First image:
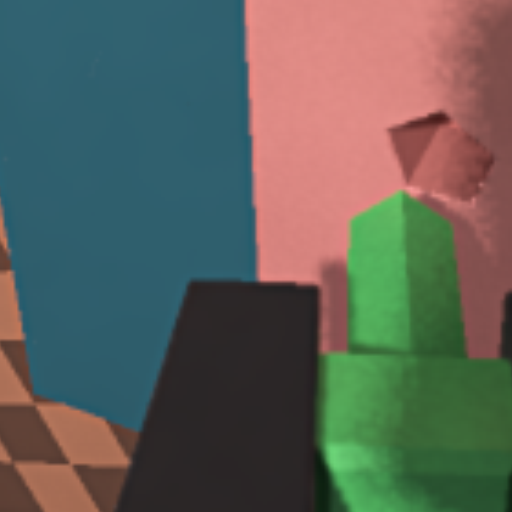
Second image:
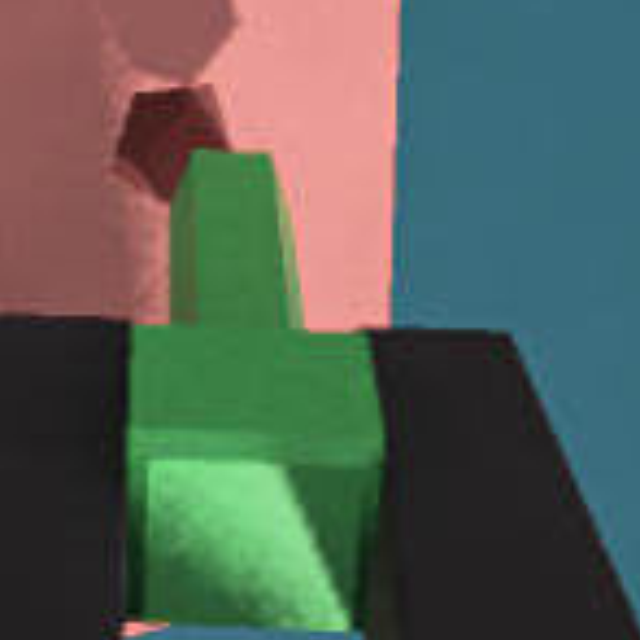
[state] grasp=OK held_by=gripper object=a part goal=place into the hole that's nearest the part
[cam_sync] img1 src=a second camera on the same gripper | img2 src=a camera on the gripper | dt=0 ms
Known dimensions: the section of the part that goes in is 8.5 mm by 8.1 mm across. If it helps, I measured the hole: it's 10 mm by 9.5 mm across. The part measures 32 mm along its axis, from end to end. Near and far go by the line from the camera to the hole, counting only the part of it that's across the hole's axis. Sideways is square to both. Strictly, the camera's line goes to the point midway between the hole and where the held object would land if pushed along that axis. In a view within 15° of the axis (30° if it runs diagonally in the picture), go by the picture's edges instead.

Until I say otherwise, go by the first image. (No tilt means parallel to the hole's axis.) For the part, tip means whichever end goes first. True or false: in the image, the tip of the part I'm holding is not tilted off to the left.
False
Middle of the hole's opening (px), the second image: [174, 143]
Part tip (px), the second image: [230, 197]
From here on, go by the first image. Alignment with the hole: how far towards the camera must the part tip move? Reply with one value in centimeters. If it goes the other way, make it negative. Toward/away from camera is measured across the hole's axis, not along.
0.0
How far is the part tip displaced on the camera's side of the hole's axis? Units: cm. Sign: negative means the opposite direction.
0.0
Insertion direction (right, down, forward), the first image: [0.41, -0.47, 0.78]
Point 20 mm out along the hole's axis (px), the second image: [292, 258]
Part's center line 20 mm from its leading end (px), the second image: [242, 391]
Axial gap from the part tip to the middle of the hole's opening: 1.0 cm
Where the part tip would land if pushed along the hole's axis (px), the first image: [439, 160]
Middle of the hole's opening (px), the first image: [439, 159]
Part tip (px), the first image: [399, 235]
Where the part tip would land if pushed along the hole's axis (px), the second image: [174, 143]
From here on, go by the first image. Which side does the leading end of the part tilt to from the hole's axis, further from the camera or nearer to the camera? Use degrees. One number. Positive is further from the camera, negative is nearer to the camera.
15.9
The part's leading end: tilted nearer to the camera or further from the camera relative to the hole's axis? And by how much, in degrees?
15.9° further
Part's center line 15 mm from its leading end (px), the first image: [406, 356]
